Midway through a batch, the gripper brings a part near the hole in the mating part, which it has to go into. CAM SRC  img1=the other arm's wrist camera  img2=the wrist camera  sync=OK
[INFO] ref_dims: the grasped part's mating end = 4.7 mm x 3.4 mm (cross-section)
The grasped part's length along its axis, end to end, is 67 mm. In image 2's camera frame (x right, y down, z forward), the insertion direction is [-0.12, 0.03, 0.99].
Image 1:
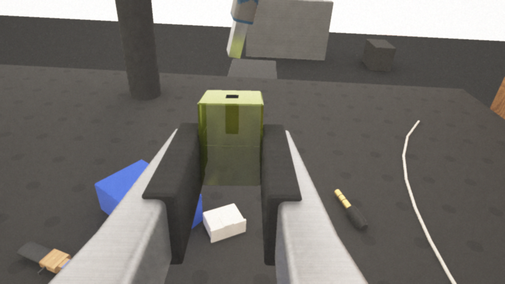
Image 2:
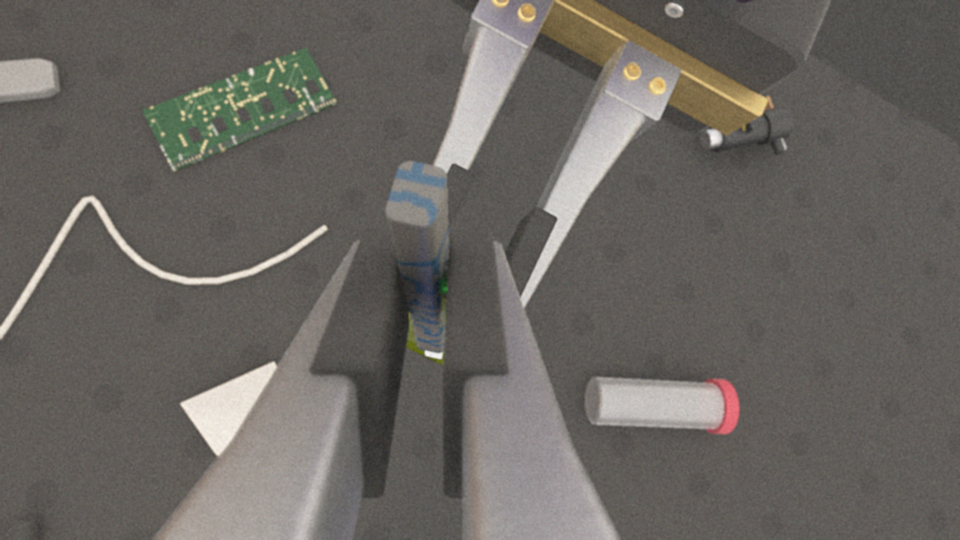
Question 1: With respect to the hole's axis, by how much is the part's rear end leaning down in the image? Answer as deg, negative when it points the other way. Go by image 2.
-21

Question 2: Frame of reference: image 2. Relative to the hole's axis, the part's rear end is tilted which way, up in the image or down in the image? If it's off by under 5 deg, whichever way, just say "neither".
Up

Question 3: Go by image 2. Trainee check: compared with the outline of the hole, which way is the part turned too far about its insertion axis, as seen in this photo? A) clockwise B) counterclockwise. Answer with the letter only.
B

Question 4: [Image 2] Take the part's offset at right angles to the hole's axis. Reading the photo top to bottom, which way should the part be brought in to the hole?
Toward the top

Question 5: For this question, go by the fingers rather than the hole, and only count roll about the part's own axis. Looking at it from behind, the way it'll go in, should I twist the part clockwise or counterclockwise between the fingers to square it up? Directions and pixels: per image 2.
counterclockwise

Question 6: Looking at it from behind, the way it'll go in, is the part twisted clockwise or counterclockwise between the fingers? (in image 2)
clockwise

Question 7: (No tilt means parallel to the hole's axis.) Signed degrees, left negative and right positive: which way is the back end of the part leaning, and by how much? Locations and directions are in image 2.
-4°

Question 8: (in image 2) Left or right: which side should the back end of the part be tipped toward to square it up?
Right
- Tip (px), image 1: (233, 54)
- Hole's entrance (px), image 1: (232, 96)
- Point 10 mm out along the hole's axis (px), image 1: (232, 61)
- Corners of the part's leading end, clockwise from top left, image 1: (226, 50), (237, 52), (239, 58), (228, 56)
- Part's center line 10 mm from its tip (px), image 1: (240, 20)
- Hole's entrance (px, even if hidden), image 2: (444, 321)
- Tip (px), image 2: (436, 347)
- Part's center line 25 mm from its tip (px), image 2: (431, 309)
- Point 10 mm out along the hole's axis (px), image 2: (446, 324)
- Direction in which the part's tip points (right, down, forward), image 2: [-0.03, 0.38, 0.92]
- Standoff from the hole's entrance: 11.3 mm
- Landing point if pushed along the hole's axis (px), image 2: (433, 342)
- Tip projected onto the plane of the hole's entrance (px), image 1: (233, 92)
